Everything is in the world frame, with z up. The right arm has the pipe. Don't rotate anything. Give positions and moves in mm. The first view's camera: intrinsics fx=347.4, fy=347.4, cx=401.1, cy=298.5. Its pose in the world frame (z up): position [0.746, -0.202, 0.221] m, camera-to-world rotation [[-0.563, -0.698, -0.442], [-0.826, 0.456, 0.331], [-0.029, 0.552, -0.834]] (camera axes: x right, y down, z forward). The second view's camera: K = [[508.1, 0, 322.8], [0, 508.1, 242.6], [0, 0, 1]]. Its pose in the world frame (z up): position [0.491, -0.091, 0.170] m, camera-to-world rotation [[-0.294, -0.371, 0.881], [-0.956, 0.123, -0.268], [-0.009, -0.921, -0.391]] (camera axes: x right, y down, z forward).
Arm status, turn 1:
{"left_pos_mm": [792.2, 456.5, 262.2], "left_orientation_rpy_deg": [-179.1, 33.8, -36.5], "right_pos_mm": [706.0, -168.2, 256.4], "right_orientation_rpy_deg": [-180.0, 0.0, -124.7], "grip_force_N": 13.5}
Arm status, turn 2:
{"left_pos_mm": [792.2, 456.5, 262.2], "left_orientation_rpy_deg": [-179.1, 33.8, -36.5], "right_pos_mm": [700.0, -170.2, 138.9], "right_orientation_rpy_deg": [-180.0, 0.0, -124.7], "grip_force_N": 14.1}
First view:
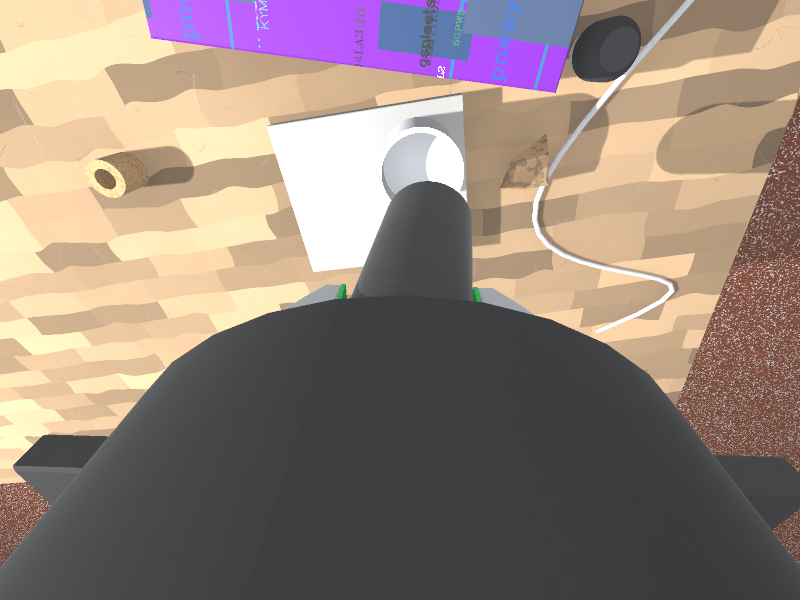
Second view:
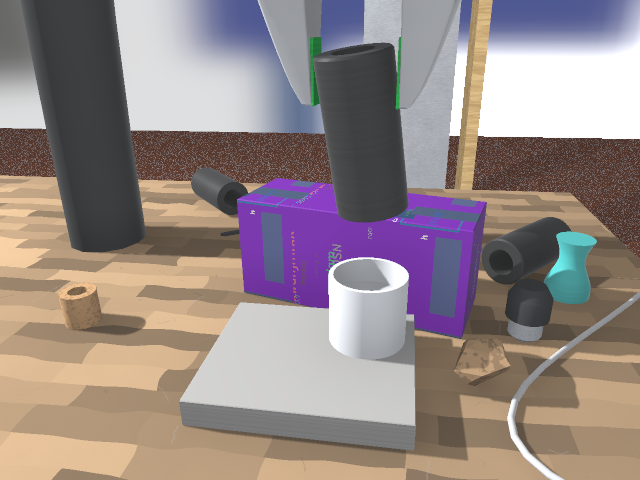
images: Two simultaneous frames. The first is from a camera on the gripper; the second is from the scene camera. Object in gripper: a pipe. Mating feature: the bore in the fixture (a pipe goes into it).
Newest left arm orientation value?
[-179.1, 33.8, -36.5]
